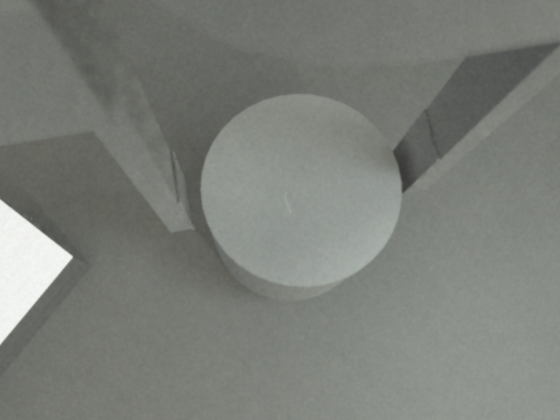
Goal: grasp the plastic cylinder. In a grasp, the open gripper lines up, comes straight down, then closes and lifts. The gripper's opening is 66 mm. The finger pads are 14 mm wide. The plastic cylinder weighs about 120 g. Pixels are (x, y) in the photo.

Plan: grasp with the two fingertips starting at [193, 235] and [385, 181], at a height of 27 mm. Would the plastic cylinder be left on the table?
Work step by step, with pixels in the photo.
Way in: clear.
The fingers overlap it by 24 mm from their tips.
Width at the pads: 56 mm
Once gripped, the pads press on it head-on.
Weight: about 120 g
Center of mass: [293, 208], 1 mm horizontally from the middle of where it's gripped
The pads can hold that.
Answer: No.
